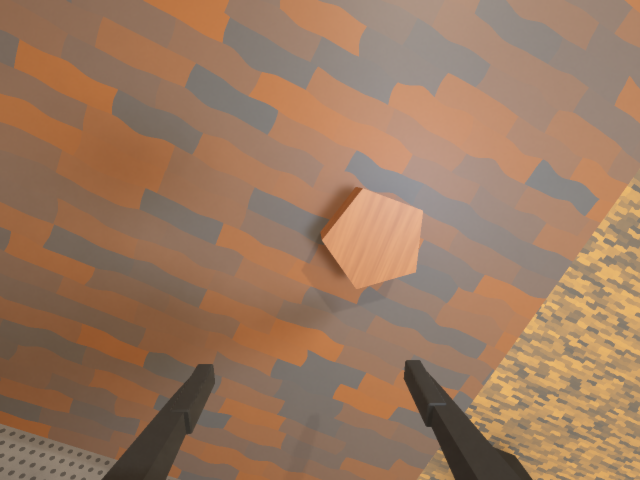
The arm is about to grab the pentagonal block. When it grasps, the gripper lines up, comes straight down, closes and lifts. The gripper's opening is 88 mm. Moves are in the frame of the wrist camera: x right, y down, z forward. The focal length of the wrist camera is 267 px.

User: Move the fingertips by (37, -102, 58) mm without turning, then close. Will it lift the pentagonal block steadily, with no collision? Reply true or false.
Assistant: false

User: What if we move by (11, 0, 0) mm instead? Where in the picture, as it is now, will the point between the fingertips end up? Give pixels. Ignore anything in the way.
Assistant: (334, 371)

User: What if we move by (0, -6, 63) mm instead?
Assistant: (313, 318)

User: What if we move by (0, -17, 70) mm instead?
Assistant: (314, 300)
